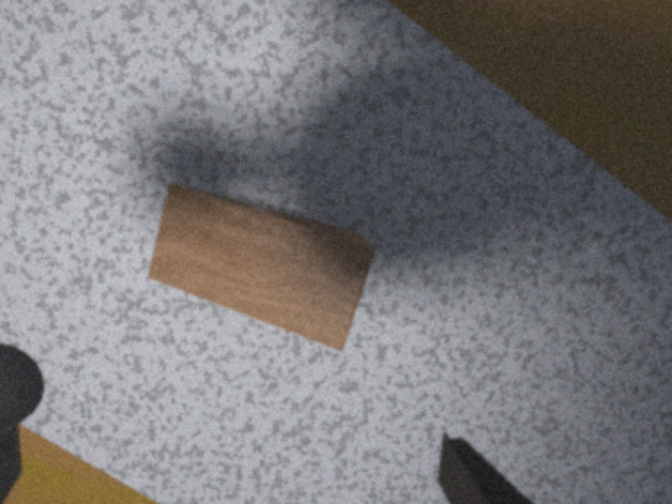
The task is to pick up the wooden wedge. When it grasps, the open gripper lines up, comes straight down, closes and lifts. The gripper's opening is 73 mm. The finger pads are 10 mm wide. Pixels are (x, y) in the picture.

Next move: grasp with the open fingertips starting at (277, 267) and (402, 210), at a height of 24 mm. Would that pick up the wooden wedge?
No
